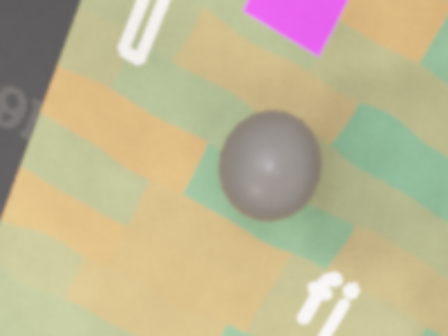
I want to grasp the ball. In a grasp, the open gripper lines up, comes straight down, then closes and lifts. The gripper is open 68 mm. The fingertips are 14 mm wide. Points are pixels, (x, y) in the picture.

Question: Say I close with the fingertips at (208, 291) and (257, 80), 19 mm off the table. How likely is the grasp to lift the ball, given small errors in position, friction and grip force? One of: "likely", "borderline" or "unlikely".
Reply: borderline
